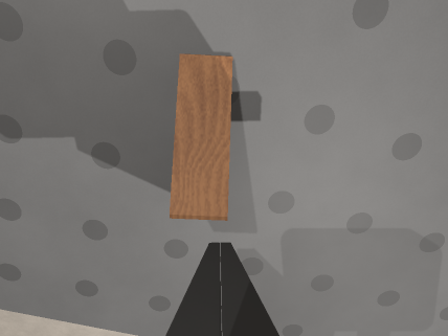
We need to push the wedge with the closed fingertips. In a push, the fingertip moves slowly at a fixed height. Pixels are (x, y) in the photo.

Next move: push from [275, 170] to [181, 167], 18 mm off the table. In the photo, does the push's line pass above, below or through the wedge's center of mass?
Below it

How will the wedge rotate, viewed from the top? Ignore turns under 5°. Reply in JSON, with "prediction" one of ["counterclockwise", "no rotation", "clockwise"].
{"prediction": "clockwise"}
